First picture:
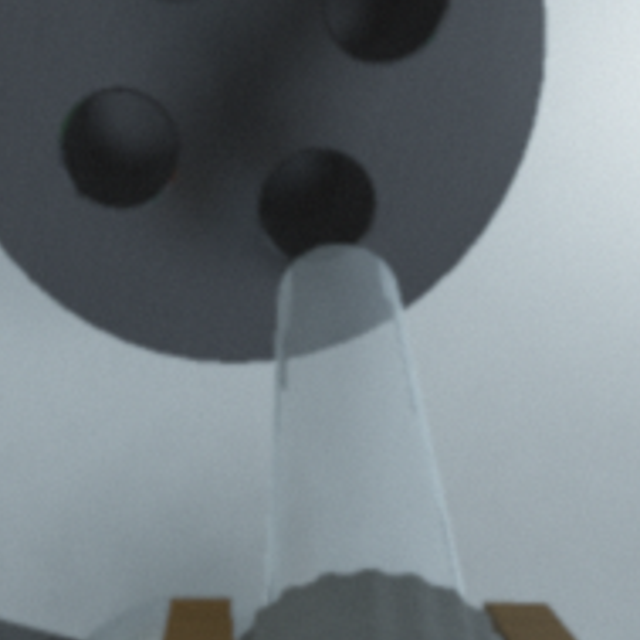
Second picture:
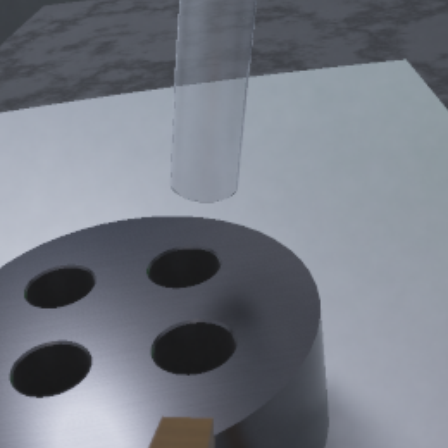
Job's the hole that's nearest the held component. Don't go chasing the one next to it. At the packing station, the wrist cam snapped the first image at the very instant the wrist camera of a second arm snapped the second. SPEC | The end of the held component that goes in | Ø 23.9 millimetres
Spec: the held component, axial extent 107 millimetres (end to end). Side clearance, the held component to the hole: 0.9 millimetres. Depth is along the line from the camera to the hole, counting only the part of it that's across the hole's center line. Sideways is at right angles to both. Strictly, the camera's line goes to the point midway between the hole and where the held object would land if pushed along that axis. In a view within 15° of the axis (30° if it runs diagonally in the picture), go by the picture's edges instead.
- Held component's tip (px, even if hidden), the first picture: (337,297)
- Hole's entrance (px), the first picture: (316,208)
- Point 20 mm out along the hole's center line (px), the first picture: (330,228)
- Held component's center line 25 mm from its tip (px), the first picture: (342,359)
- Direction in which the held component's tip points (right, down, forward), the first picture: [0.09, -0.49, 0.87]
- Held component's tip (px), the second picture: (203,186)
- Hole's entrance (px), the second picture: (183,266)
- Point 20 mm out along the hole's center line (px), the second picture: (175,218)
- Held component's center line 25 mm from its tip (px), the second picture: (208,121)
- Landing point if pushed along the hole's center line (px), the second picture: (214,254)
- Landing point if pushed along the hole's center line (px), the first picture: (318,261)
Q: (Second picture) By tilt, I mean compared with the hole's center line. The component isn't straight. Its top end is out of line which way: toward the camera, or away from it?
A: toward
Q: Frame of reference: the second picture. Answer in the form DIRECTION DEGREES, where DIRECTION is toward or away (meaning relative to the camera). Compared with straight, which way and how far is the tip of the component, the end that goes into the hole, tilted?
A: away 3.7
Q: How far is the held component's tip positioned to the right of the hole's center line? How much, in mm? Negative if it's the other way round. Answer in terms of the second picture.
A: 12
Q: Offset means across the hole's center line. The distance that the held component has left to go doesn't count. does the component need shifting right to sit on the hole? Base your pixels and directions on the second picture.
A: no
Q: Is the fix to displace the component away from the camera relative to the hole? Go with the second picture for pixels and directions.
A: No
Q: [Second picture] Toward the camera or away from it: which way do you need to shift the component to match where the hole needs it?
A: Toward
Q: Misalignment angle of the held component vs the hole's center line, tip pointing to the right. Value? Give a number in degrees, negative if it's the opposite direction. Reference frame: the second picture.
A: -10.6
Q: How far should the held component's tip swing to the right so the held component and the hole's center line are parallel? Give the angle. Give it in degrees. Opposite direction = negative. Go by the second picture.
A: 10.6
